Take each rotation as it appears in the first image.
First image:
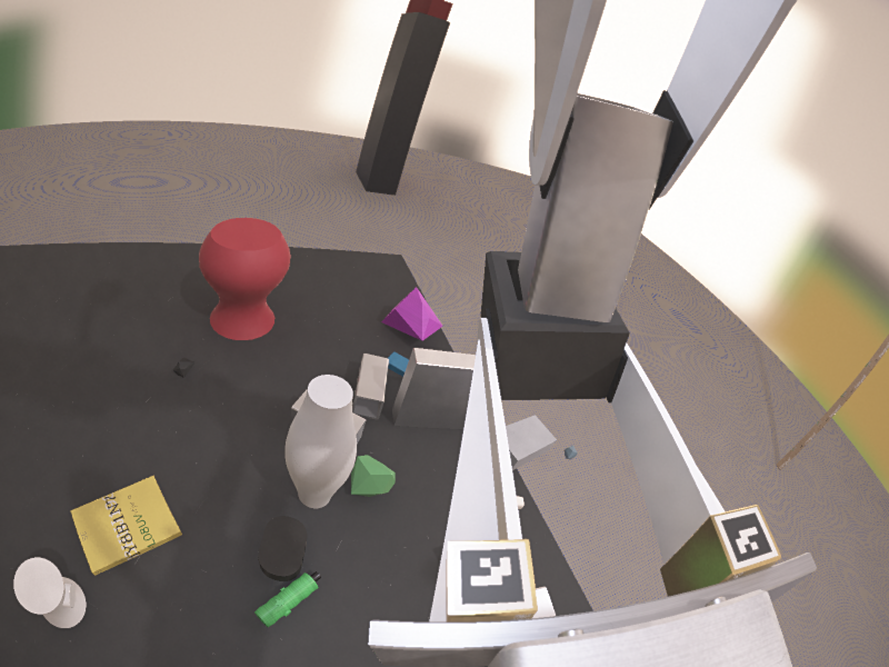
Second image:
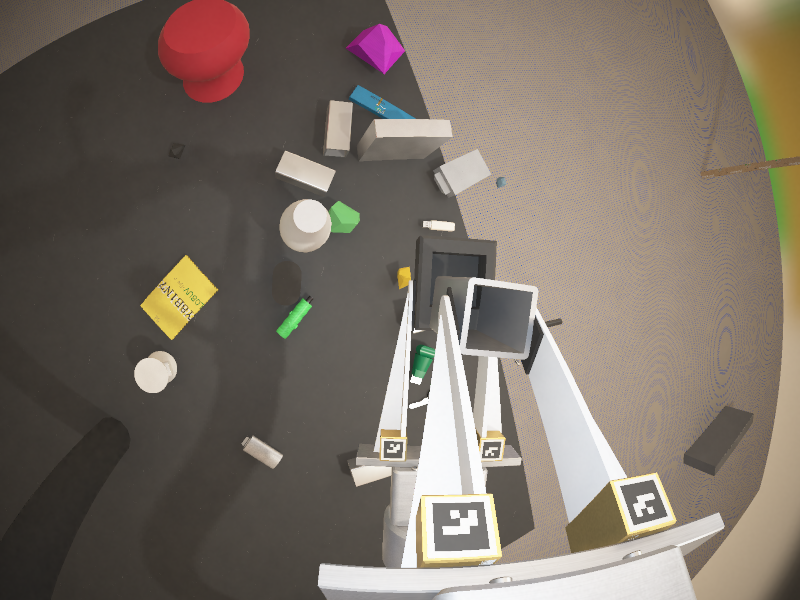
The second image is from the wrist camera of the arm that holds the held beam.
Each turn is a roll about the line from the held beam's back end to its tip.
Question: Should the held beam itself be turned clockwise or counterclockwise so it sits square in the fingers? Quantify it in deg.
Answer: counterclockwise, 4 deg
